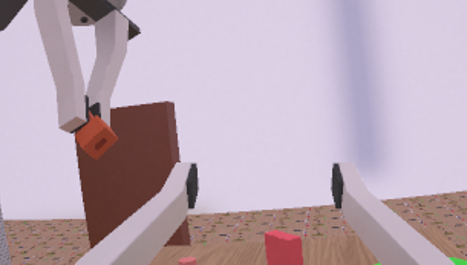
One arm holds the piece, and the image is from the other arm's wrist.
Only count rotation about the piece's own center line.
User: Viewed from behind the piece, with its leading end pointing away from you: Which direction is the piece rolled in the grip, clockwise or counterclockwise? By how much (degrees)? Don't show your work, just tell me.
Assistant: Counterclockwise, 10 degrees
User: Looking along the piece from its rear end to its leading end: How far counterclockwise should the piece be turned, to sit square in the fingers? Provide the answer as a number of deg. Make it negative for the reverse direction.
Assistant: -10
